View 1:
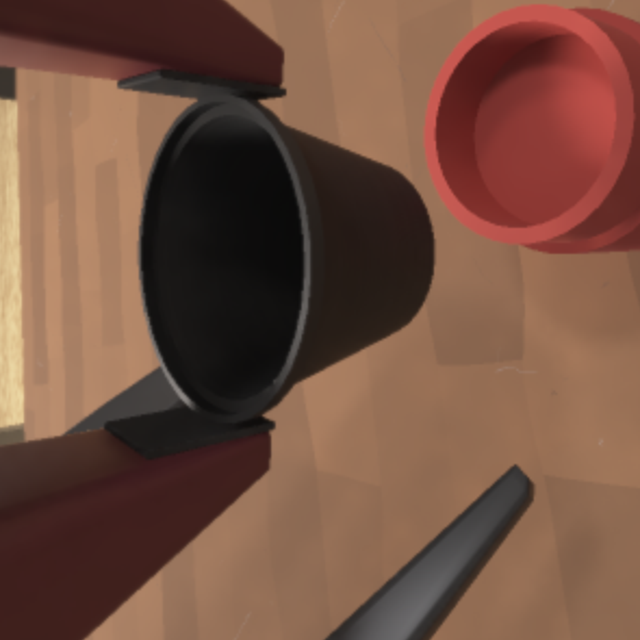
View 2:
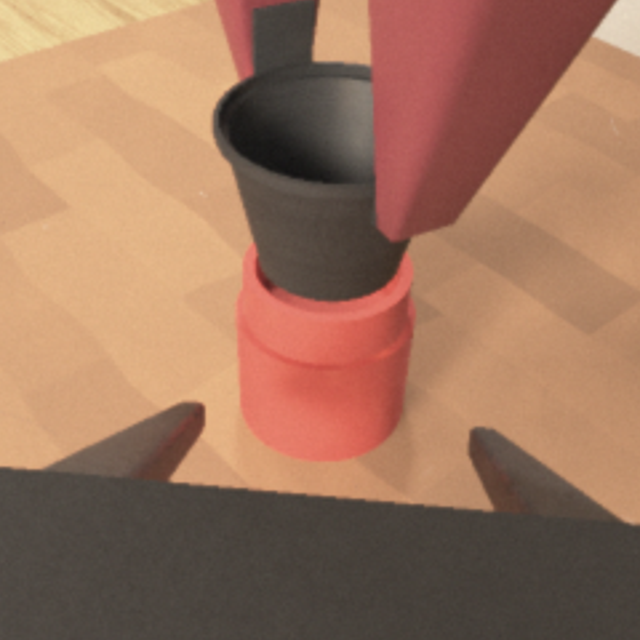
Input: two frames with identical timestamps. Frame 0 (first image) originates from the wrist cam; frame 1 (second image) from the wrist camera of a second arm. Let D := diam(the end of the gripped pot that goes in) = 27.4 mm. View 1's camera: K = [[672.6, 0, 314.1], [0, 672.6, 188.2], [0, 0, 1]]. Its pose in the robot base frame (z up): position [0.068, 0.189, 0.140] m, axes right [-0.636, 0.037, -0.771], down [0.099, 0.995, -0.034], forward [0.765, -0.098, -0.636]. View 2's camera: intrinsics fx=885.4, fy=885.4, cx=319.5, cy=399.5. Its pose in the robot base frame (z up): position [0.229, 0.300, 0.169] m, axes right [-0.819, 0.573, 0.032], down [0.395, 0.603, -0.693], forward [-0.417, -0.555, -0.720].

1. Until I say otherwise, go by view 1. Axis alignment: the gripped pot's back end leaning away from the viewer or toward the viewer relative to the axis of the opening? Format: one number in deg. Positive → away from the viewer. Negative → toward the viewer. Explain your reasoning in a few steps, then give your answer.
Leading end at (368, 248)
20 mm back along its center line: (264, 253)
If it were straight, that would be at (264, 252)
The difference has a component of 0.1 px toward the viewer
At about 4.24 px/mm, that's 0.1 / 4.24 = 0.0 mm
Its back end leans asin(0.0 / 20) = 0° that way
=> 0
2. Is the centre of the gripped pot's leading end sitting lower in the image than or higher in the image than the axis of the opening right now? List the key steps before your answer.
Leading end at (368, 248), opening at (514, 124)
Gap along the axis ≈ 20.8 mm
Pushed straight in, it lands at (452, 246)
Its miss has a component of 124.4 px toward the bottom of the picture
Scale that way ≈ 5.84 px/mm
Offset = 124.4 / 5.84 = 21.3 mm
=> lower
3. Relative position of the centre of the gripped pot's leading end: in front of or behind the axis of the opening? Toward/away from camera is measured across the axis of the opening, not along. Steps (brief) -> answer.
View 1: leading end at (368, 248), opening at (514, 124)
View 2: leading end at (329, 256), opening at (327, 265)
Let g be the gap along the axis, d the offset away from view 1's camera, and s the offset downward in view 1
s ≈ 21.3 mm
In view 1 it looks 18.2 mm out along the axis: 0.57 g + 0.81 d - 0.13 s = 18.2
In view 2 it looks 1.8 mm out along the axis: 0.79 g - 0.29 d - 0.53 s = 1.8
Solving: g = 20.7 mm, d = 11.3 mm
=> behind
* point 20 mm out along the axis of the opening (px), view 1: (435, 112)
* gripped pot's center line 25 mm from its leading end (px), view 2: (335, 140)
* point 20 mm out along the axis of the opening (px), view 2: (331, 190)
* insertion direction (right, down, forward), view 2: [-0.03, 0.69, 0.72]
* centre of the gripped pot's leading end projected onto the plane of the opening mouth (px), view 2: (325, 336)
